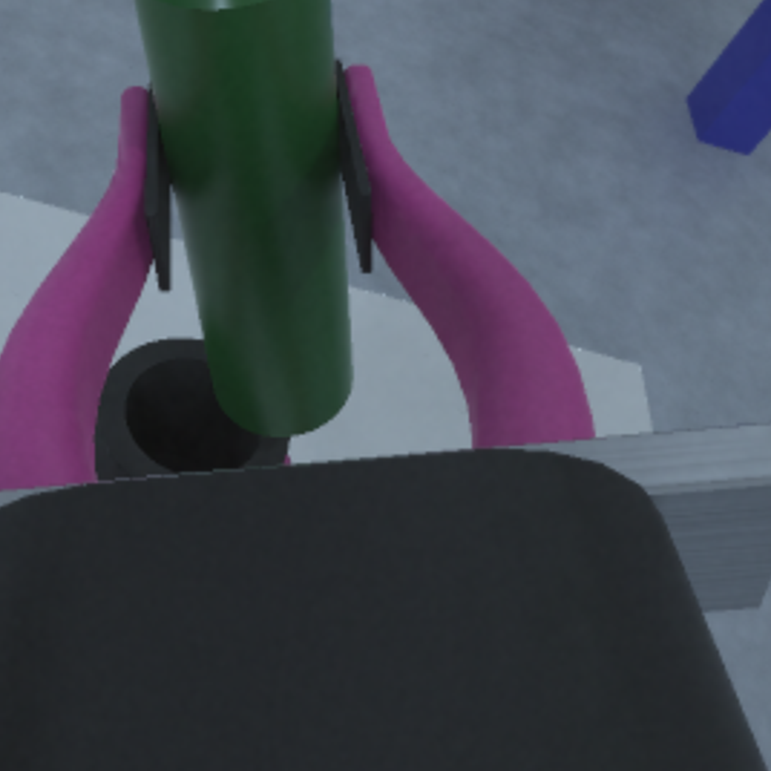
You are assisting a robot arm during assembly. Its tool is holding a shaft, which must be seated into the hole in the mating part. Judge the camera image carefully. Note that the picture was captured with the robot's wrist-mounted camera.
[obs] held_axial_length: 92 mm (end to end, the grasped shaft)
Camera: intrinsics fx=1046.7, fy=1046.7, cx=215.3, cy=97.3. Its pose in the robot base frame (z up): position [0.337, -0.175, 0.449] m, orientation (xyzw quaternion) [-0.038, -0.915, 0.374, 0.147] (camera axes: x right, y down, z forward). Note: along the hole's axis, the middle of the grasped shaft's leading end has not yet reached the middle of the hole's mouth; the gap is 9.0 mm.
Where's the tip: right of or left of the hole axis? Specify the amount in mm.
Right, 13 mm
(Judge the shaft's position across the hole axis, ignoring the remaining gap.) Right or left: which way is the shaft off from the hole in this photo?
It's off to the right.
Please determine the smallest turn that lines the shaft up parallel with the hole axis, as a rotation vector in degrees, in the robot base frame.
[-1, -19, -3]
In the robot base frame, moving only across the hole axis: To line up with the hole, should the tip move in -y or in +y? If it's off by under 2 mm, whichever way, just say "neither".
neither
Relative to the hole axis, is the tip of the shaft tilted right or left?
Right
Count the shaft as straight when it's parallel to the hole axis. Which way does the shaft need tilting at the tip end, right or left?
Left
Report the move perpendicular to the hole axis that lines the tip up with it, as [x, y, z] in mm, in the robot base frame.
[14.6, -0.2, -0.1]
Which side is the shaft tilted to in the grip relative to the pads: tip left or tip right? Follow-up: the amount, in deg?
Right, 1 degree
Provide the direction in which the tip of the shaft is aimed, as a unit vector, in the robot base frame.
[-0.33, 0.14, -0.93]
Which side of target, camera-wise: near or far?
Far.
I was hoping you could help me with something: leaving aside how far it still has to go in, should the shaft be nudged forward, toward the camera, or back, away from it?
forward
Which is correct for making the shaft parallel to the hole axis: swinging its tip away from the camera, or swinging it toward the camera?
Toward
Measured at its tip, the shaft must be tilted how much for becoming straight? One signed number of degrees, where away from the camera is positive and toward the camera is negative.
-9°
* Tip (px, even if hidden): (283, 380)
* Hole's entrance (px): (194, 414)
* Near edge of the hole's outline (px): (172, 471)
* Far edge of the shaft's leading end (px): (296, 333)
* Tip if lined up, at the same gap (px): (204, 383)
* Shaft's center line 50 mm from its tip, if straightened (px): (364, 171)
